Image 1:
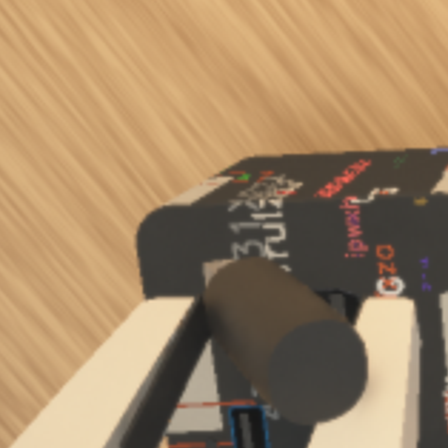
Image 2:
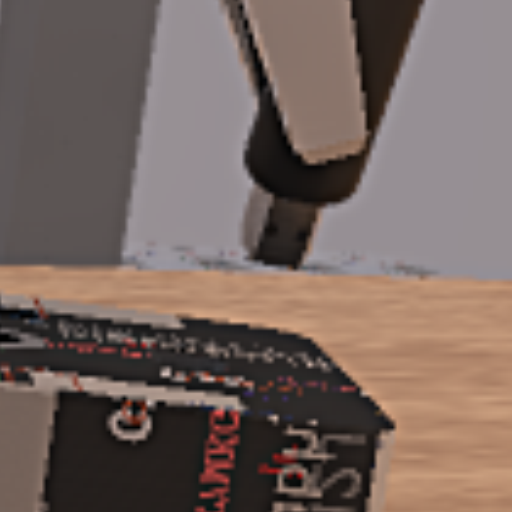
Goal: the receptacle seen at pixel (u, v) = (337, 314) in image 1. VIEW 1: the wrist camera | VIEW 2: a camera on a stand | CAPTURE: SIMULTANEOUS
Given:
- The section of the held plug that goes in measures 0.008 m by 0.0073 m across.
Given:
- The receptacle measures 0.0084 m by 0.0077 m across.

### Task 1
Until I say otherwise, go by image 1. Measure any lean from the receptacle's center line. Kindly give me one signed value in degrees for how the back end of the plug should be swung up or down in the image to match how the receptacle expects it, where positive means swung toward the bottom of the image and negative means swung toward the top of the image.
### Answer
+3°

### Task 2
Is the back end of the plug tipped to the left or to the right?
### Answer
right

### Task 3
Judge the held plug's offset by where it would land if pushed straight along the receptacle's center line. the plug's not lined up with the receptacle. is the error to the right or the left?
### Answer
to the left

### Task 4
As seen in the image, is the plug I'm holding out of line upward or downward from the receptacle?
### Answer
upward

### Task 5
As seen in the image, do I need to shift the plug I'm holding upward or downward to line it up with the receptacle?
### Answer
downward

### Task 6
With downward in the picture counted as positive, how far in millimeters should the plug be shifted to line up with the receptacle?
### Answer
+9.6 mm
